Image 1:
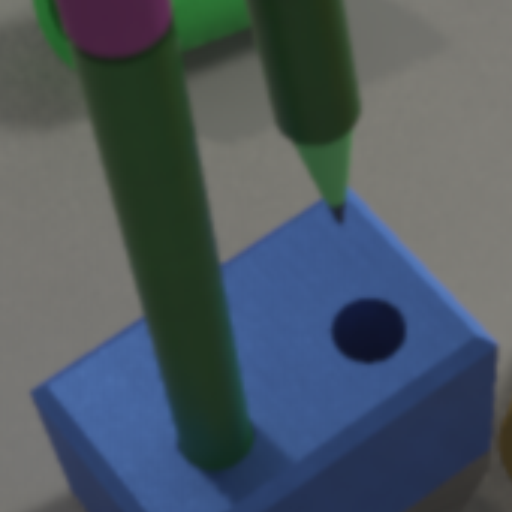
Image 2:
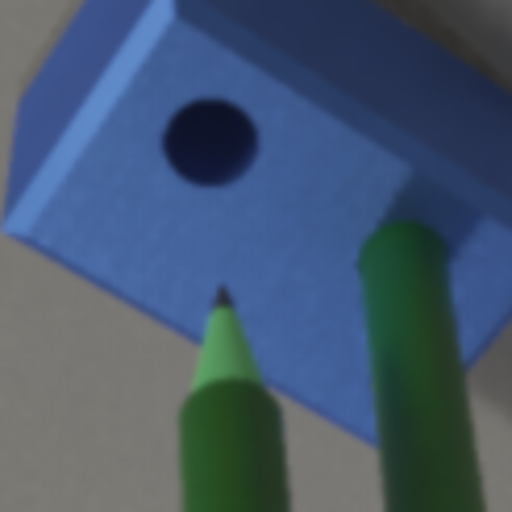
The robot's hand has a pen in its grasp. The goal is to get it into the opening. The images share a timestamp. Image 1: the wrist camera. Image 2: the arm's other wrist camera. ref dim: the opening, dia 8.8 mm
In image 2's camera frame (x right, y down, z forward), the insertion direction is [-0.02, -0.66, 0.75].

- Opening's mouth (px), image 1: [368, 330]
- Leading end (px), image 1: [340, 221]
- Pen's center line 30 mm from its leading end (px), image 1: [301, 33]
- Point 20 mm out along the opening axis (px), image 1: [363, 233]
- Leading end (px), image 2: [222, 288]
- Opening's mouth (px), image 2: [210, 143]
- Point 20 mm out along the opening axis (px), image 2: [211, 249]
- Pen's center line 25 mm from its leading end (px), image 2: [233, 468]
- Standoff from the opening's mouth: 22.6 mm
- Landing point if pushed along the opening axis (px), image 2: [220, 165]
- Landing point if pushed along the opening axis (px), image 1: [348, 332]

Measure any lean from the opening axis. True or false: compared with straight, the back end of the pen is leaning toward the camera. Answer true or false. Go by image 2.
false

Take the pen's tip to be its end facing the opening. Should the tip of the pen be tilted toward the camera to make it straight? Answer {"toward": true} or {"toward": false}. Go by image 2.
{"toward": false}

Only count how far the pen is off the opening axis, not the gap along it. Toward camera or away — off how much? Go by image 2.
2.2 mm away from the camera.

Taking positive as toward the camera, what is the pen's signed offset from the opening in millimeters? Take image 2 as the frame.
-2.2 mm
